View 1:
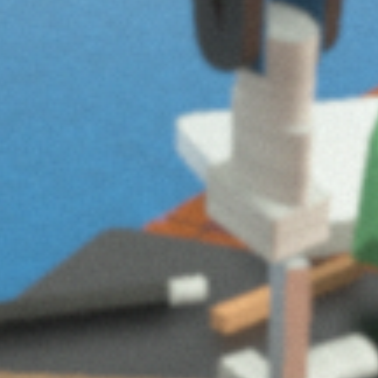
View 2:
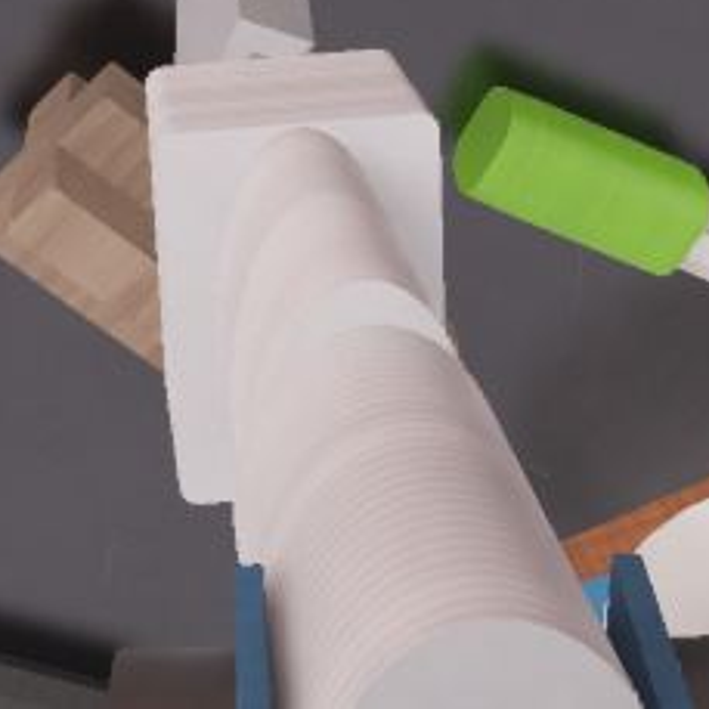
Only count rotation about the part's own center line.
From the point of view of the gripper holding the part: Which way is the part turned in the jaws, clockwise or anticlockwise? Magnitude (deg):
anticlockwise, 1°
